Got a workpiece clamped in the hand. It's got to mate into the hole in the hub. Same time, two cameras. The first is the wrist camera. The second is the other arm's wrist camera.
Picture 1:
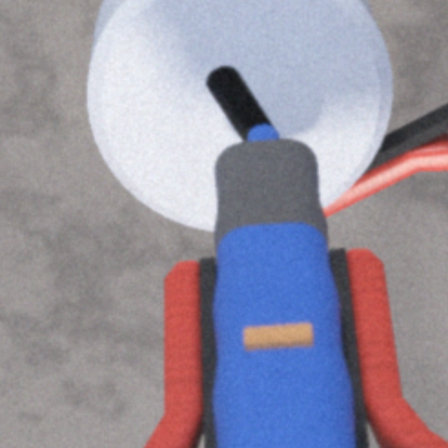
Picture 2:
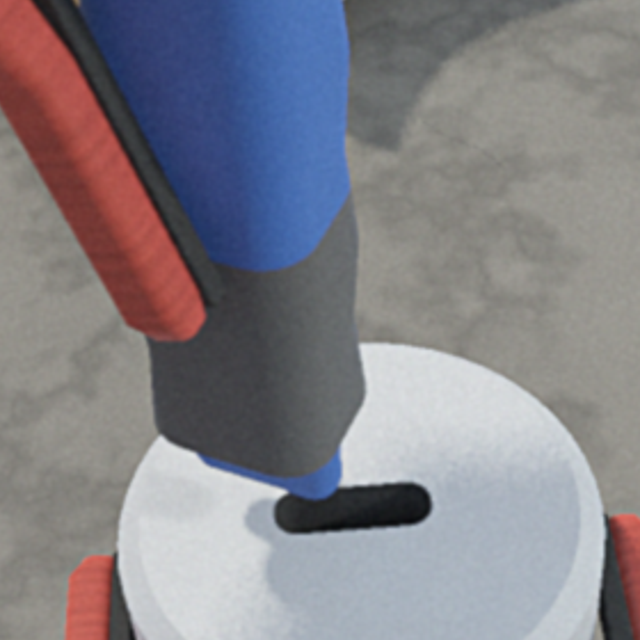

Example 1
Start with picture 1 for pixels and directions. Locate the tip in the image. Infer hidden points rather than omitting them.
(266, 167)

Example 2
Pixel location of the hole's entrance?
(241, 108)

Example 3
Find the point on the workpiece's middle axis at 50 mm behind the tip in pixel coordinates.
(285, 431)

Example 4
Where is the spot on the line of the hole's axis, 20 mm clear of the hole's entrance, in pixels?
(251, 183)

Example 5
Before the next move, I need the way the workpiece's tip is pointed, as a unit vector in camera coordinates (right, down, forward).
[-0.02, -0.47, 0.88]

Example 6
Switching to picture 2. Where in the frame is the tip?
(268, 465)

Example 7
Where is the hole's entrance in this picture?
(352, 507)

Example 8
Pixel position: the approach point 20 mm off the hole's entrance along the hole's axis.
(337, 326)

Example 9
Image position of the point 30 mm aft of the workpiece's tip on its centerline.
(227, 138)

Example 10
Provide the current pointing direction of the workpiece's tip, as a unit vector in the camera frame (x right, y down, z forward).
[0.05, 0.64, 0.76]

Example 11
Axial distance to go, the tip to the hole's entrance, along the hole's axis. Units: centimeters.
0.5 cm

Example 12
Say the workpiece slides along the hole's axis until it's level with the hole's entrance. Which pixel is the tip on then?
(274, 509)

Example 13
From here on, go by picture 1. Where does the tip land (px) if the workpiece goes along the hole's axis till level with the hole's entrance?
(263, 147)

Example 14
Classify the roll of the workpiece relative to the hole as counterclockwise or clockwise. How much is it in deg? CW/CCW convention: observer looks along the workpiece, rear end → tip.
Clockwise, 27°

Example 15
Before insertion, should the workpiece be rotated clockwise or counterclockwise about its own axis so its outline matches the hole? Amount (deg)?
Counterclockwise, 27°

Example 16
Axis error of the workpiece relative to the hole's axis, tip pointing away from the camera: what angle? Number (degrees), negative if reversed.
0

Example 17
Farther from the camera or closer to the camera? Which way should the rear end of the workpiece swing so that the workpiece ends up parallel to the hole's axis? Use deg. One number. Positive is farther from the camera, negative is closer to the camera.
0

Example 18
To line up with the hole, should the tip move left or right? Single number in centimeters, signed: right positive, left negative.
-0.2

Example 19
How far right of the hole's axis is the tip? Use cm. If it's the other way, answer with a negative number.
+0.2

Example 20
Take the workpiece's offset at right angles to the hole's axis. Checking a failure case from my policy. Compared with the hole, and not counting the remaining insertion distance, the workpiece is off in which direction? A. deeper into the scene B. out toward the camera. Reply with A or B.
A

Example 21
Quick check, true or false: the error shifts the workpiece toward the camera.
False

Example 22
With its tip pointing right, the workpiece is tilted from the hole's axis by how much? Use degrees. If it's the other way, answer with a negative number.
+2

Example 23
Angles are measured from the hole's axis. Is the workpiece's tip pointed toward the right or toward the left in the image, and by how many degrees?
Toward the right, 2°

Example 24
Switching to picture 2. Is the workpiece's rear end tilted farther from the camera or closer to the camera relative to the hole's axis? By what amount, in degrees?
Farther, 2°
